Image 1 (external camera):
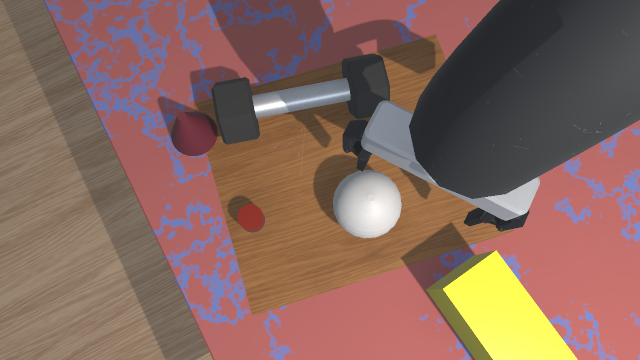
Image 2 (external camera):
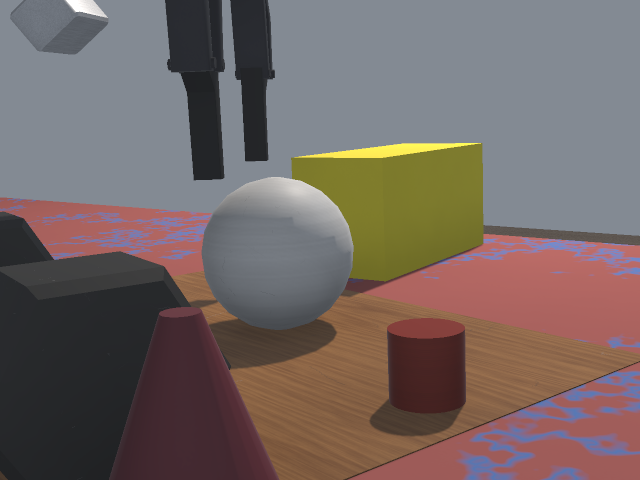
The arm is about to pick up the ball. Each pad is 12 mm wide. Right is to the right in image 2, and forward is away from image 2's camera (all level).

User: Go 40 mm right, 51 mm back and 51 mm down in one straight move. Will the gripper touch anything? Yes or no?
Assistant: No
